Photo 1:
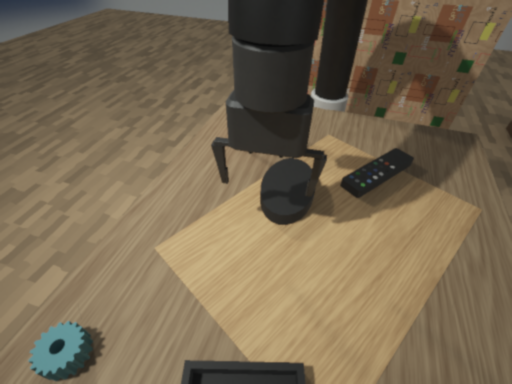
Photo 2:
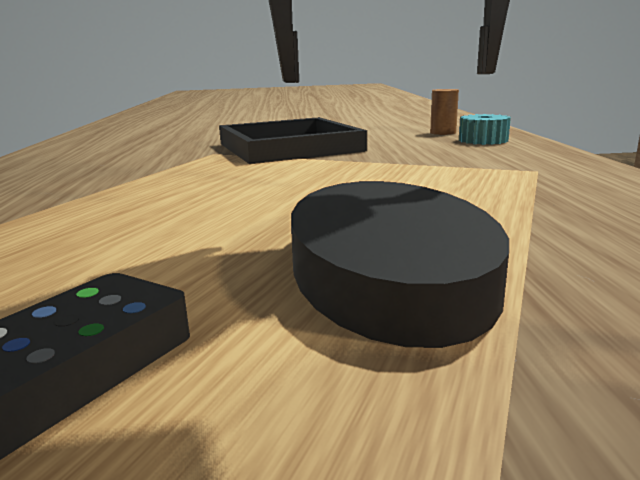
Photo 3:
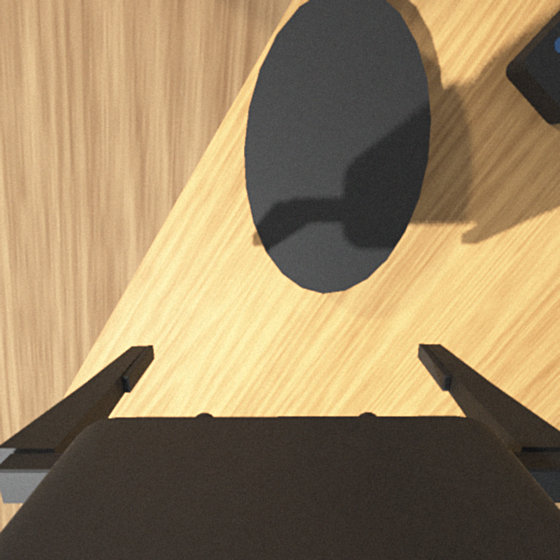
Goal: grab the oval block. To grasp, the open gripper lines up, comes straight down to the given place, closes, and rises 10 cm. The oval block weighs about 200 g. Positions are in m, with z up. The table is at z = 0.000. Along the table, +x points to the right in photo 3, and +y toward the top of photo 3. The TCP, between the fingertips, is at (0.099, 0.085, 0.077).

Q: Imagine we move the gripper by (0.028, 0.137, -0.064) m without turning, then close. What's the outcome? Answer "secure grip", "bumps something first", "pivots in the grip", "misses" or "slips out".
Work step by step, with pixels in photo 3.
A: Open fingertips: (235, 15) and (460, 11)
Their height above the table: 0.013 m
Way in: clear.
The fingers overlap it by 0.010 m from their tips.
They meet a corner or a slope.
That's too steep for friction to hold.
Answer: slips out
